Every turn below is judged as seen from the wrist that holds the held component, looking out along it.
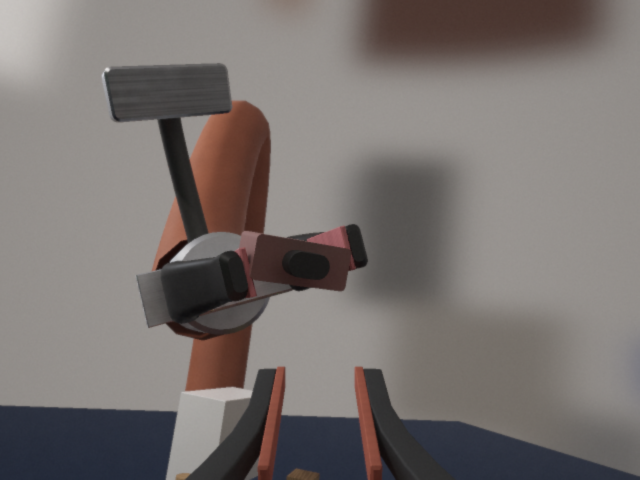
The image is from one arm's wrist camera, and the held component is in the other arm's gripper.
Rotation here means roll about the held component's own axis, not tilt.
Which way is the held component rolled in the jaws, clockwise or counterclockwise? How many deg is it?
counterclockwise, 20.5°
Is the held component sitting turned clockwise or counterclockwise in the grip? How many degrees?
counterclockwise, 20.5°
